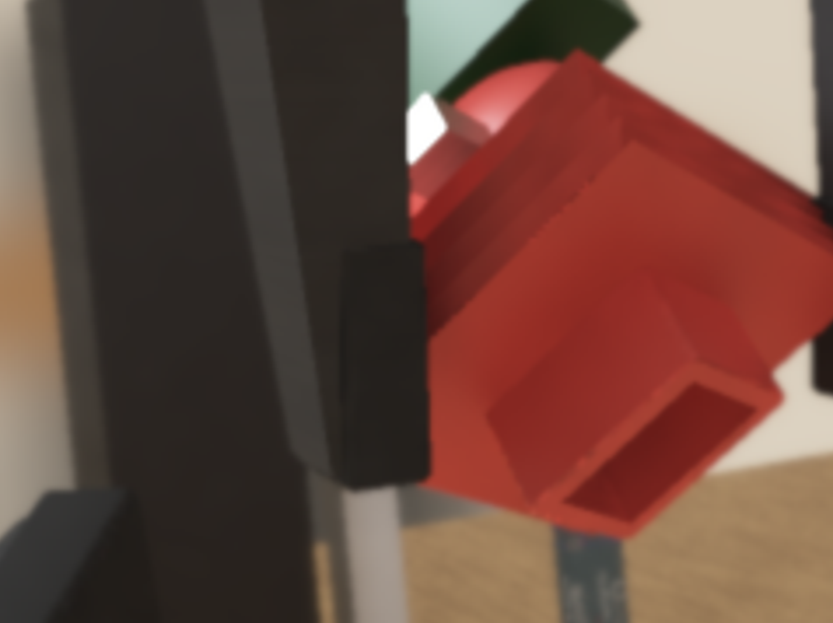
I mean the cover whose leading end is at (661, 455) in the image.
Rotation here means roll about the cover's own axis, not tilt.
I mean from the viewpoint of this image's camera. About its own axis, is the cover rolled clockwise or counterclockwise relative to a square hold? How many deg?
clockwise, 30 degrees
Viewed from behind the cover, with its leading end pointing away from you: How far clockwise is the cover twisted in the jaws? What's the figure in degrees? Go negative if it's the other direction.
-30
